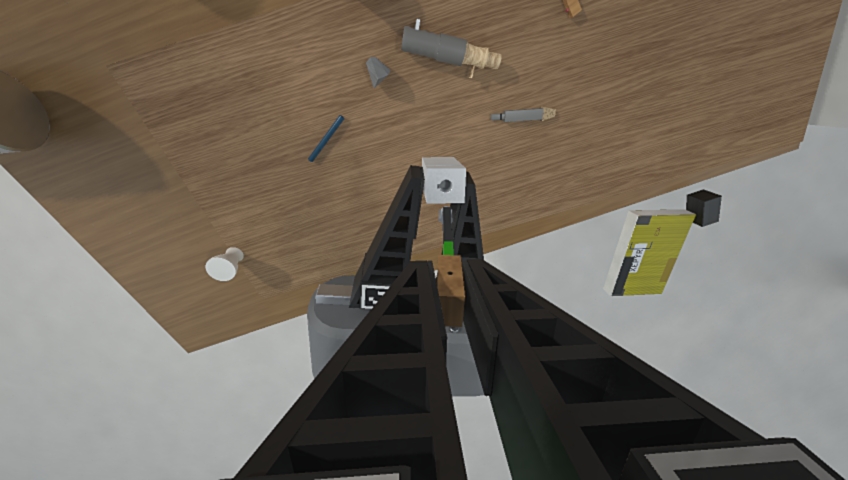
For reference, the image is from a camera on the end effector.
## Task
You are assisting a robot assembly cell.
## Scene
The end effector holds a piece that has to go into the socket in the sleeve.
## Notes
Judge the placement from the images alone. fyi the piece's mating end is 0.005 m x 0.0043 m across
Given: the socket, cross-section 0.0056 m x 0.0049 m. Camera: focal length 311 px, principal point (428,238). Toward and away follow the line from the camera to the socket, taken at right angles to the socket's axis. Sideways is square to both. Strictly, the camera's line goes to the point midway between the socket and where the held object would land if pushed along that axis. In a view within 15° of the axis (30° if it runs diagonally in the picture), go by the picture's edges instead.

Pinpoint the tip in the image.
(446,211)
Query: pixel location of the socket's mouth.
(446,186)
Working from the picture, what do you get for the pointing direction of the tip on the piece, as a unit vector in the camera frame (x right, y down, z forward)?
[0.03, -0.48, 0.88]
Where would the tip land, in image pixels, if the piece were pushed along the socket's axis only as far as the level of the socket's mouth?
(445,209)
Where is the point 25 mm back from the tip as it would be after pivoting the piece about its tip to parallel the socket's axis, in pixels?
(456,235)
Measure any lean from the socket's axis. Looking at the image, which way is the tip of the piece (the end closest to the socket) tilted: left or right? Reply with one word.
right
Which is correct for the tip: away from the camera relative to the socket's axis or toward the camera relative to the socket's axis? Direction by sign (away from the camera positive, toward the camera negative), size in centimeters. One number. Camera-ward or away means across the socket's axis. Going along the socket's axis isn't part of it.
0.82
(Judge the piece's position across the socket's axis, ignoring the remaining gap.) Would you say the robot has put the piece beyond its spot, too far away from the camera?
Yes
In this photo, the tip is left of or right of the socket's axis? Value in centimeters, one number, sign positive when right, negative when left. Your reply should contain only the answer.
-0.41
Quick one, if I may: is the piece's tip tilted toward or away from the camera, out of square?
Toward
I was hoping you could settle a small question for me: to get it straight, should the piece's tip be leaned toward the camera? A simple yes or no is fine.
No
